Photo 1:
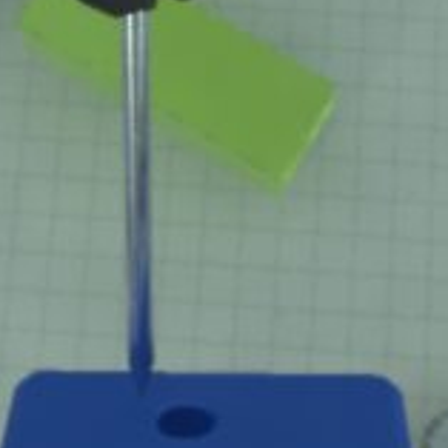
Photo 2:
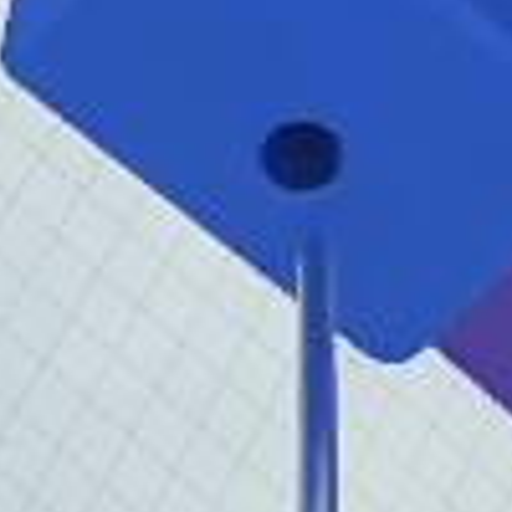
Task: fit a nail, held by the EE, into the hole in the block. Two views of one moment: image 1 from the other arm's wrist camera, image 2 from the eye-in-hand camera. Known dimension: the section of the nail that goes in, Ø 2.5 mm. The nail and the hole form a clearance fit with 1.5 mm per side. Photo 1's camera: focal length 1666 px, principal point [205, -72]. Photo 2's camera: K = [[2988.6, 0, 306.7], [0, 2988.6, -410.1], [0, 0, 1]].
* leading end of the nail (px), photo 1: [141, 396]
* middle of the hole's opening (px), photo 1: [185, 418]
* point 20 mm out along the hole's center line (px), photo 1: [184, 227]
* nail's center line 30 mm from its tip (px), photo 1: [136, 109]
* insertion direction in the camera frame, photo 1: [0.00, 0.95, 0.30]
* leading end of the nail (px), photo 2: [316, 230]
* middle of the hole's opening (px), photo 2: [301, 161]
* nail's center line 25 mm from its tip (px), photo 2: [317, 446]
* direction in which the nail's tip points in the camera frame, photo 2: [0.00, -0.33, 0.94]
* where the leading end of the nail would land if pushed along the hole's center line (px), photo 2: [316, 229]
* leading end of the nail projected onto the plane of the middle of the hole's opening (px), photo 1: [141, 397]

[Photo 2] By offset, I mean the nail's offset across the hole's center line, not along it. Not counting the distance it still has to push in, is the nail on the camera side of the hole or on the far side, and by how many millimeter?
On the far side, 5.4 mm.

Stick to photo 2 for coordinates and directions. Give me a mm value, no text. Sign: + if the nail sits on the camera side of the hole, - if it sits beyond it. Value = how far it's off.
-5.4
